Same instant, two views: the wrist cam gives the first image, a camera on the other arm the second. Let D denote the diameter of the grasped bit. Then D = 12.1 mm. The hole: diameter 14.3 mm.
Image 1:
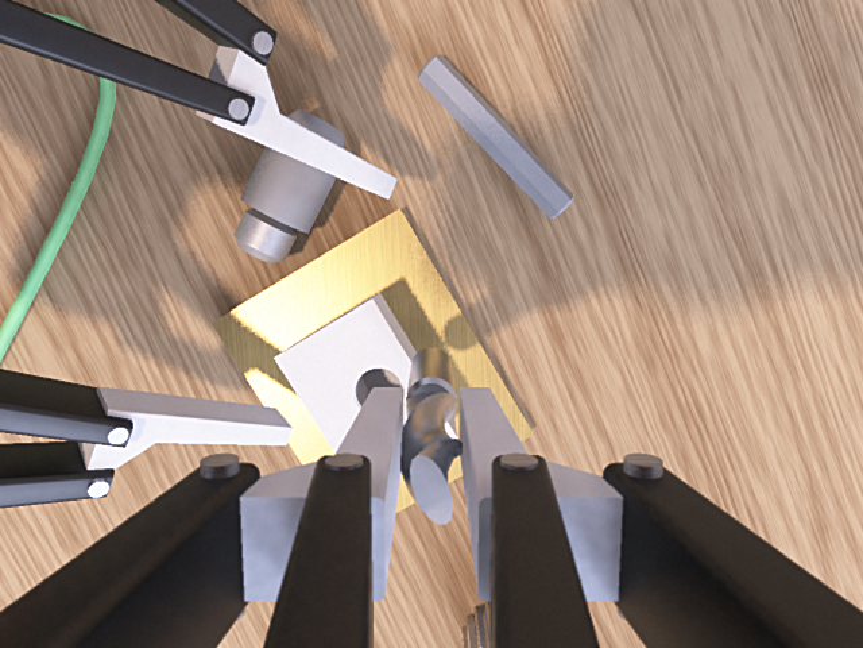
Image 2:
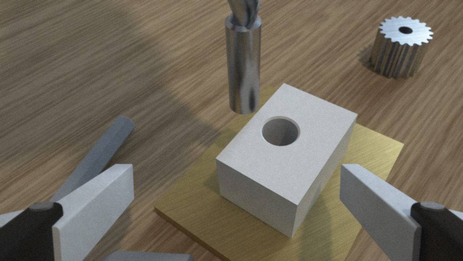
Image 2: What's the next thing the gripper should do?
Shift the grasped bit 15 mm right and 10 mm toward the camera. Then slide it straight in.

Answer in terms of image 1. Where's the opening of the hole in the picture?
(378, 391)

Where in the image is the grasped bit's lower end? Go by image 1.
(431, 366)

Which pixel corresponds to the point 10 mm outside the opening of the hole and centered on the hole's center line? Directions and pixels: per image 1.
(375, 399)

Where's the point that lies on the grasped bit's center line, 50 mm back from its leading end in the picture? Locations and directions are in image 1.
(431, 416)

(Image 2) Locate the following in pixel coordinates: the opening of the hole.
(280, 130)

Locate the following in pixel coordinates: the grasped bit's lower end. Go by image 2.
(244, 105)

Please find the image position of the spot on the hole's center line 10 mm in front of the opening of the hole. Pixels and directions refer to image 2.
(281, 113)

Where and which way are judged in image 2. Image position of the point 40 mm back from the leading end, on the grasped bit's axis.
(243, 18)

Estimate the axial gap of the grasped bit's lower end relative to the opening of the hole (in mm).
3 mm

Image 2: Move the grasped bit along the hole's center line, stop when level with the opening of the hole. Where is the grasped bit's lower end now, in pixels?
(244, 110)

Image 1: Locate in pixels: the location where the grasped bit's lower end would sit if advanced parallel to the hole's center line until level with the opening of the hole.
(431, 364)

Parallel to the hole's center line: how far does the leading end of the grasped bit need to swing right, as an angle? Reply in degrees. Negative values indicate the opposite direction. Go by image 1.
0.1
